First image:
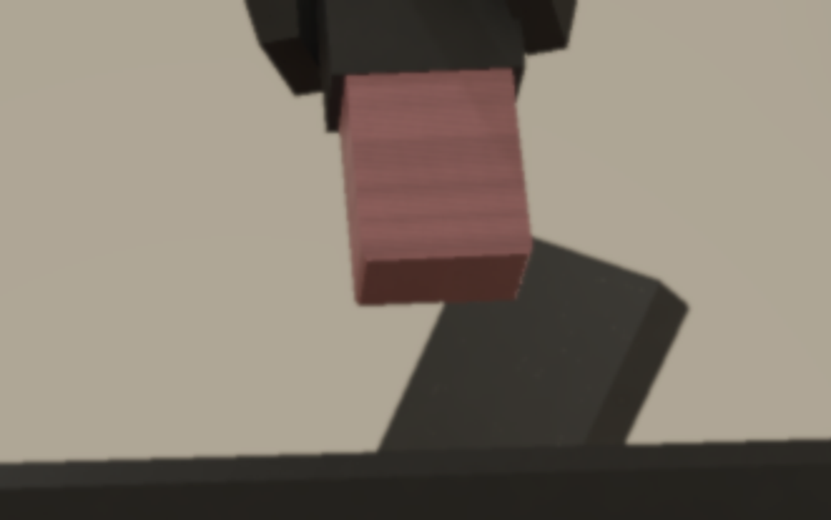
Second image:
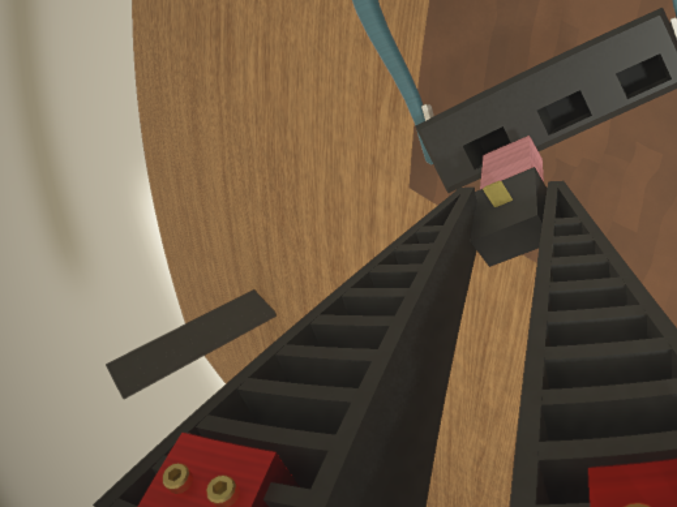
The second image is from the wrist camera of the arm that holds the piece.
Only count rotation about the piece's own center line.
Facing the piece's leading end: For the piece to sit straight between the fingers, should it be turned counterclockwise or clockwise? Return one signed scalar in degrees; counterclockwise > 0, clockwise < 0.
+19.0
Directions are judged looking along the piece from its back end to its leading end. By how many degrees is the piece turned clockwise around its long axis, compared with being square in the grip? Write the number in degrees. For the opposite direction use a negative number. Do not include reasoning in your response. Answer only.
-19.0
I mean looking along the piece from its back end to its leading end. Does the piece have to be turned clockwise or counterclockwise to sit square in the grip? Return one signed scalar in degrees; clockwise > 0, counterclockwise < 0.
+19.0
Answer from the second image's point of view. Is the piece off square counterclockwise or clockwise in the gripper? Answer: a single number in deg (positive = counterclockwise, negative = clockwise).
+19.0
